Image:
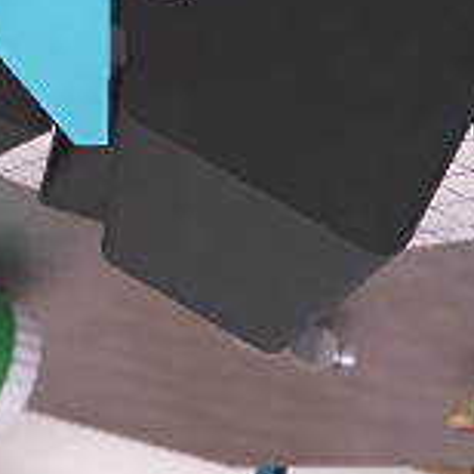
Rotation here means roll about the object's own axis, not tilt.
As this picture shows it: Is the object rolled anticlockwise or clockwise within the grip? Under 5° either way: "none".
Clockwise

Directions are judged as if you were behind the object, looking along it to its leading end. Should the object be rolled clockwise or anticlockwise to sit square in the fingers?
Anticlockwise

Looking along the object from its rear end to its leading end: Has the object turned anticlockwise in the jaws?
No

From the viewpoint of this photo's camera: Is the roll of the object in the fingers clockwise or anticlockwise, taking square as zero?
Clockwise

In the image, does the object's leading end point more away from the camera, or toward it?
Away
